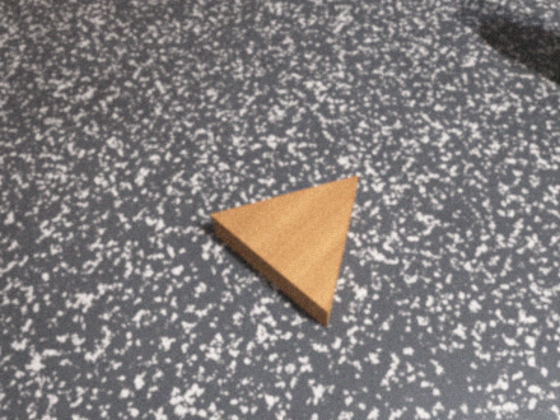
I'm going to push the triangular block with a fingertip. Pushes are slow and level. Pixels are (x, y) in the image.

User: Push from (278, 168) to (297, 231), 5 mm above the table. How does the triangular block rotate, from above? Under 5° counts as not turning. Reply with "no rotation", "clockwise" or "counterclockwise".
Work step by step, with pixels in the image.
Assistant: In the image, it goes mostly down.
The center of mass is at (298, 239). Projected to the push's height, it's at (299, 243).
The push's line passes through the center of mass.
Pushing down, through the center of mass, slides it with almost no turn.
Answer: no rotation
